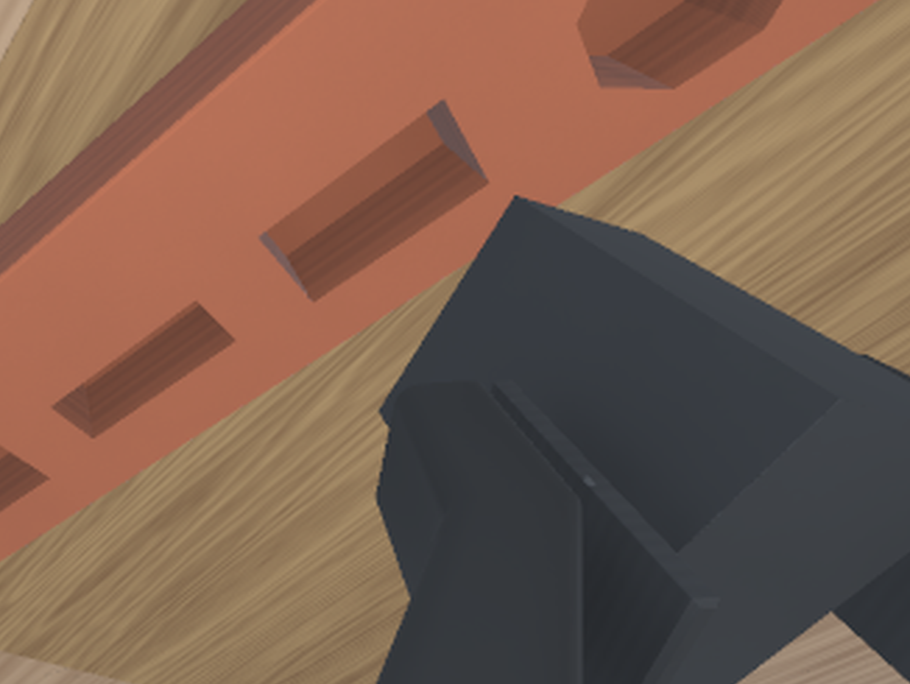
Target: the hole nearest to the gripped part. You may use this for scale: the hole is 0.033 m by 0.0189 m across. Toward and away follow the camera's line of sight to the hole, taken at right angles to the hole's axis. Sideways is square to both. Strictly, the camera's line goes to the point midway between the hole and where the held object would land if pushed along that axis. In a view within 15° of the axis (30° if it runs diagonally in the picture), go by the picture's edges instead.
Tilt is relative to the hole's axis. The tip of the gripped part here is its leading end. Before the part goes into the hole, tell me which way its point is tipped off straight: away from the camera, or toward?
Away
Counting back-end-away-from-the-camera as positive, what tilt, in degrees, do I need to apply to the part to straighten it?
9 degrees
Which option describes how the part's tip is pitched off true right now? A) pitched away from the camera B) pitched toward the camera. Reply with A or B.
A
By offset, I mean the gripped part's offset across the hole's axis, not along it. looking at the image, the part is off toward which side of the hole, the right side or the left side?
the right side
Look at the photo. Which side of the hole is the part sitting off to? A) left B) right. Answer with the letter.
B
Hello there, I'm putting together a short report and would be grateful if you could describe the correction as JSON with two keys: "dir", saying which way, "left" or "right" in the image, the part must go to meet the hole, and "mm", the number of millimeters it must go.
{"dir": "left", "mm": 2.6}
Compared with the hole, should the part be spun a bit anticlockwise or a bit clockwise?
clockwise
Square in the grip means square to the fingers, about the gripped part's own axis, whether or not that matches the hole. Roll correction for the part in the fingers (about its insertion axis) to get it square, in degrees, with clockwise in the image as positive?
-20°
